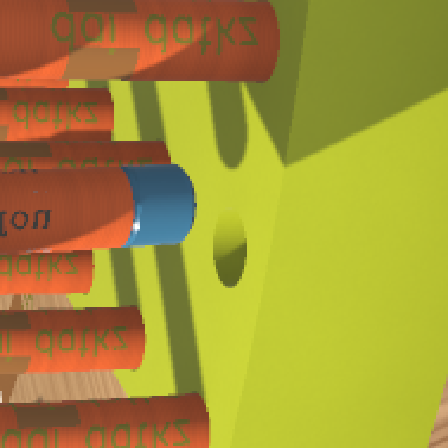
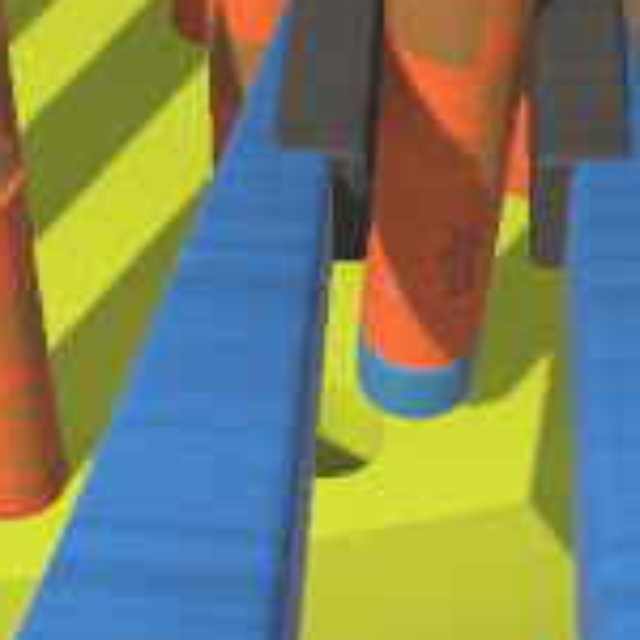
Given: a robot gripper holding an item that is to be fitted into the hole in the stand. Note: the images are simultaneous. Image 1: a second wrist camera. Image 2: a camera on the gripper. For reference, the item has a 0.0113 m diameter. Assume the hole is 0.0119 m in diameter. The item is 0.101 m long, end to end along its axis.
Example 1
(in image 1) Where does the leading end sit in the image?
(180, 203)
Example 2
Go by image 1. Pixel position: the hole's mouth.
(229, 247)
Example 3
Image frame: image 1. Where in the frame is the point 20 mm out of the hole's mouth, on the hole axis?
(100, 251)
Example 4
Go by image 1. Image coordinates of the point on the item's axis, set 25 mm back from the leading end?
(14, 211)
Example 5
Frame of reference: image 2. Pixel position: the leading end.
(414, 374)
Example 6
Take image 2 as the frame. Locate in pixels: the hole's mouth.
(325, 429)
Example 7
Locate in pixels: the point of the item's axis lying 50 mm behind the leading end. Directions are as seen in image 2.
(456, 38)
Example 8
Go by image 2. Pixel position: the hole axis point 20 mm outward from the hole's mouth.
(325, 304)
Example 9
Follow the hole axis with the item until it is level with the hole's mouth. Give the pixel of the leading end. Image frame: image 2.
(410, 433)
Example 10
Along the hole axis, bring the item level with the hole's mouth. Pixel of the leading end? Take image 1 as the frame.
(243, 201)
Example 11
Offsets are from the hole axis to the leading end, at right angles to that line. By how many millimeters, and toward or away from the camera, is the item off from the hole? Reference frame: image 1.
5 mm toward the camera.
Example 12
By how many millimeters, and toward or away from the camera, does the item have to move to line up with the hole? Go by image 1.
5 mm away from the camera.
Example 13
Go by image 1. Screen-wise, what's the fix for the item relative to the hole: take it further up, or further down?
Take it further down on the screen.
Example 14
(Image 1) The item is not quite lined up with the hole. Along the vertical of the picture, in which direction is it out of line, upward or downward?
Upward
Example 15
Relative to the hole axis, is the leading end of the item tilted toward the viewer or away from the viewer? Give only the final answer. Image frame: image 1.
Away
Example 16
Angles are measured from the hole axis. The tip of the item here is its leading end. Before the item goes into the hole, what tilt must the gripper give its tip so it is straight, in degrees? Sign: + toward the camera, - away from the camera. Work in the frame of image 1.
+6°
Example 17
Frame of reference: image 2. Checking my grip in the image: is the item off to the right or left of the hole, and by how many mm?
Right, 8 mm
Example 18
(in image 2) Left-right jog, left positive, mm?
8 mm
